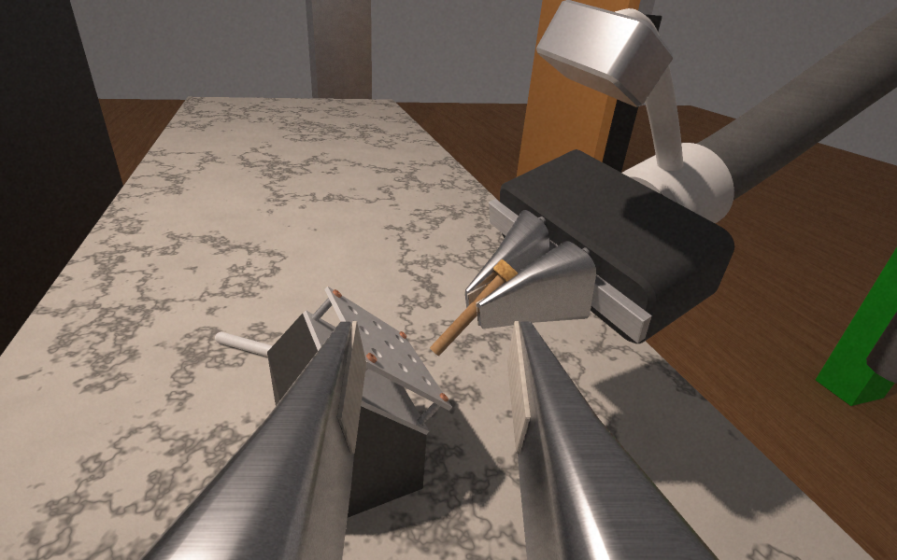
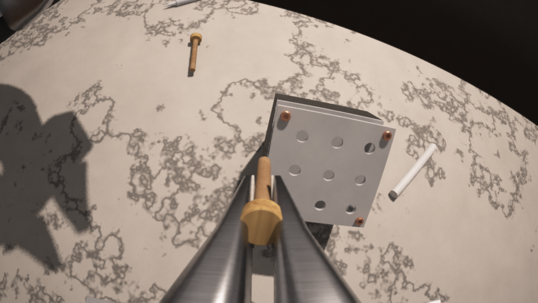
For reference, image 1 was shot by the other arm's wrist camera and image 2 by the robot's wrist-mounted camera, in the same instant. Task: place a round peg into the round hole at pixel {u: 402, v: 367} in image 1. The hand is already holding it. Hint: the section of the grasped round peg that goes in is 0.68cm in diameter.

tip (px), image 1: [434, 351]
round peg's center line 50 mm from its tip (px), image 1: [499, 283]
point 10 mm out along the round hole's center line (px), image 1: [414, 355]
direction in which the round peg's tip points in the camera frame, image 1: [-0.68, 0.73, 0.07]
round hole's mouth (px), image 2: [294, 170]
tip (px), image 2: [264, 162]
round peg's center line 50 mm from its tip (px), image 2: [262, 212]
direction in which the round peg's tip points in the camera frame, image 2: [0.00, -0.32, 0.95]
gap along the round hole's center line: 24.2 mm
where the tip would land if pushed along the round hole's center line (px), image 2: [264, 148]
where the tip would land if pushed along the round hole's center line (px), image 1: [404, 384]
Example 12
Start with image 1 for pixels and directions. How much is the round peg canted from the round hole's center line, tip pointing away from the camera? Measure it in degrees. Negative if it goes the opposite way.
0.0
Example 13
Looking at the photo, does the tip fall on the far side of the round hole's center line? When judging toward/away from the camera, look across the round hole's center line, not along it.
no
